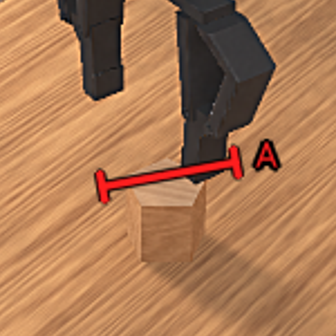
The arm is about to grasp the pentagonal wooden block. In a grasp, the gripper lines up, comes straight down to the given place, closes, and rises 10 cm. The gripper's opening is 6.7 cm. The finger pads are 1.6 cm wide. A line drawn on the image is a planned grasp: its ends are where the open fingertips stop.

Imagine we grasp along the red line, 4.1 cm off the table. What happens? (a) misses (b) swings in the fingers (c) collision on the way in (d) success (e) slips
a
